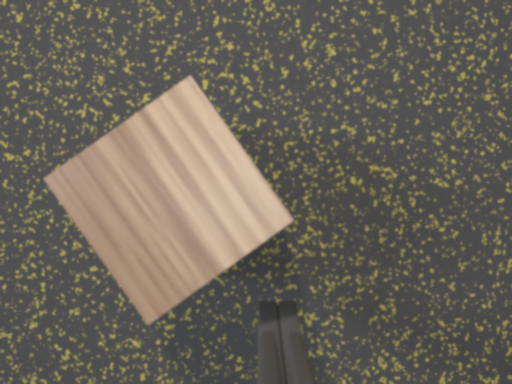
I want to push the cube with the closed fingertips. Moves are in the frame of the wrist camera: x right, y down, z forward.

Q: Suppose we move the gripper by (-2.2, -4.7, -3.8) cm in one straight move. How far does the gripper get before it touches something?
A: About 2.7 cm
